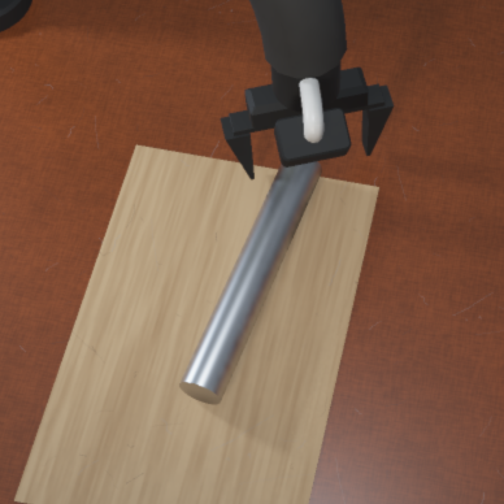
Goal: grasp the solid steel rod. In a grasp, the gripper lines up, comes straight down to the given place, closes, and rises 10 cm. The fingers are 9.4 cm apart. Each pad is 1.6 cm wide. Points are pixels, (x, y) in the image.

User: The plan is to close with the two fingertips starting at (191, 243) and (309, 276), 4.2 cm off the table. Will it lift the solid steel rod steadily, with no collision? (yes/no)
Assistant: no
